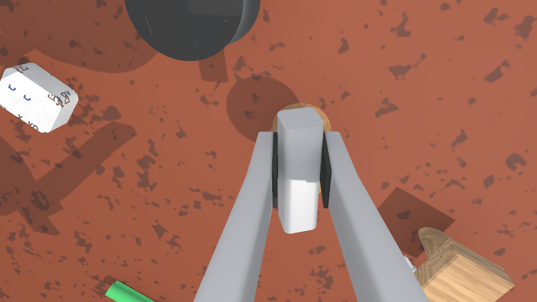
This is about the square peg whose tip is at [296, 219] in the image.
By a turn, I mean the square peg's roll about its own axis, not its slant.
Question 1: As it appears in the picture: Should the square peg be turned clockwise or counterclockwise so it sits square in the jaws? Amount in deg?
clockwise, 14°
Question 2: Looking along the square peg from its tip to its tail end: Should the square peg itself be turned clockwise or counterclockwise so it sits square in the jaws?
counterclockwise
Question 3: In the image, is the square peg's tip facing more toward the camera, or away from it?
away
